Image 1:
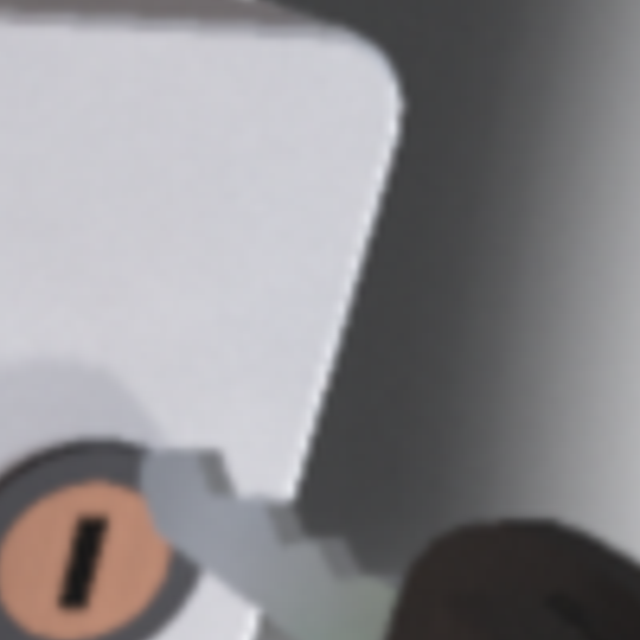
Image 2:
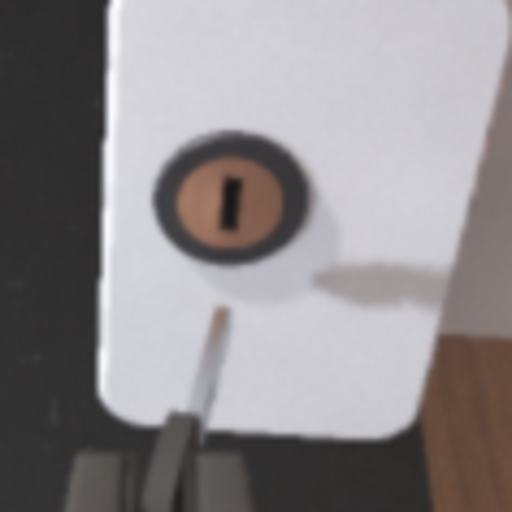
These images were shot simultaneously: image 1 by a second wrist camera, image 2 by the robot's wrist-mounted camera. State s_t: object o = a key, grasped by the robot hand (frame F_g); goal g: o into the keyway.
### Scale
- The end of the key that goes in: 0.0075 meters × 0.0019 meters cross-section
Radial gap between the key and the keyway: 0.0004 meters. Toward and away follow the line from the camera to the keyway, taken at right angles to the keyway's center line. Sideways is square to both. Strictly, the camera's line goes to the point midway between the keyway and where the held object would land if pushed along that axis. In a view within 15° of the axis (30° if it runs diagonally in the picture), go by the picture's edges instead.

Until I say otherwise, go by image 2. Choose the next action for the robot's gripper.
Tilt the key's back end 9 degrees right, pivoting on its tip. Roll it 3 degrees clockwise, as seen from its back end. Move the key 0.8 mm right and 11.7 mm closer to the camera. Then slide it straight in.
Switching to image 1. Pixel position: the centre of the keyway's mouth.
x=82, y=563
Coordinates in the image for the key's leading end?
x=153, y=465
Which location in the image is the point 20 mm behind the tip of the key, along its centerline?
x=330, y=591
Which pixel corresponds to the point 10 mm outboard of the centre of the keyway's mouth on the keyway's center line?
x=130, y=622
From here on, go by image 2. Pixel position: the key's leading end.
x=225, y=316
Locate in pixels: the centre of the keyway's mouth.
x=230, y=204
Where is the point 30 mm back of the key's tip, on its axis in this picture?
x=183, y=474
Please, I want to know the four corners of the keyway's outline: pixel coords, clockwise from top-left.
x=223, y=176, x=243, y=177, x=237, y=231, x=217, y=230
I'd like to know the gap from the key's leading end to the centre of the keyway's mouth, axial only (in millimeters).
8.3 mm
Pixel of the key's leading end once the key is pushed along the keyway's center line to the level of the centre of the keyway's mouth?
x=225, y=278
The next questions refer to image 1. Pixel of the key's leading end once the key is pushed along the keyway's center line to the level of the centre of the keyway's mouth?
x=110, y=422
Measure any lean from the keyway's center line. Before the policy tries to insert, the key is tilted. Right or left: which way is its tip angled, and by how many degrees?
Left, 6 degrees
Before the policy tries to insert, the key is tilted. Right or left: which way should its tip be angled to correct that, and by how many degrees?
Right, 6 degrees
